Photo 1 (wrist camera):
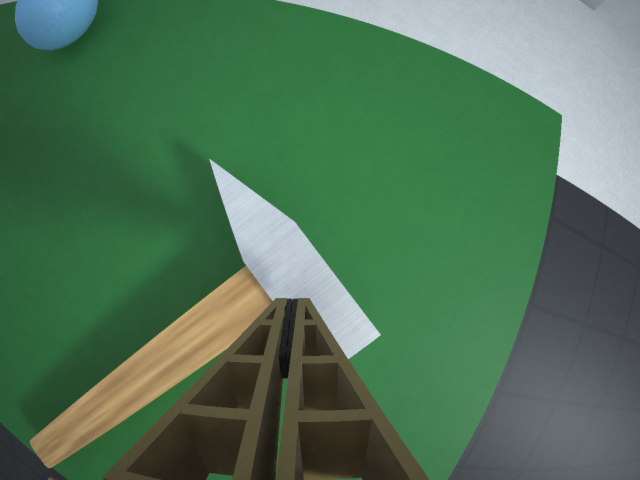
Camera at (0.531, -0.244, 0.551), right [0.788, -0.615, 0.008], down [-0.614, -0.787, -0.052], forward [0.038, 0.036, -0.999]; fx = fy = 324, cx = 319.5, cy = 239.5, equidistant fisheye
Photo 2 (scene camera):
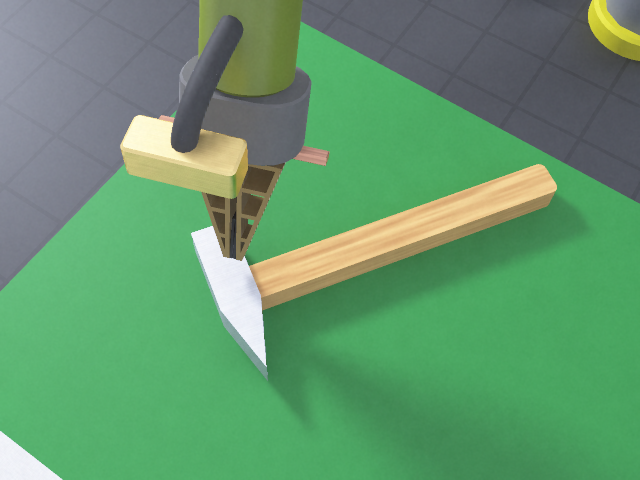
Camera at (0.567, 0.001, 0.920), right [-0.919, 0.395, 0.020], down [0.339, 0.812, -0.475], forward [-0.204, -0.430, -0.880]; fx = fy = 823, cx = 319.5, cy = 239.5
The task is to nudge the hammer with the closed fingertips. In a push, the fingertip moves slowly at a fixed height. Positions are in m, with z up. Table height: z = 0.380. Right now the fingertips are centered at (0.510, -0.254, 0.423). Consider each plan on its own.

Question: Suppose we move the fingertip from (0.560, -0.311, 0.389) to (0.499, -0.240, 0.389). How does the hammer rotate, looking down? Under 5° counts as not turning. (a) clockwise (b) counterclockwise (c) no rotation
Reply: a

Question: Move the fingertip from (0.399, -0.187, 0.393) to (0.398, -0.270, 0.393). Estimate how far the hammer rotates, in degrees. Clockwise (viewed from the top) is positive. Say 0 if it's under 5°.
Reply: -28

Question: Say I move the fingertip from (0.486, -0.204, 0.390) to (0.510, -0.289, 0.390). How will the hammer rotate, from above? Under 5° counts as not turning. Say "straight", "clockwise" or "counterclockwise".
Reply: counterclockwise
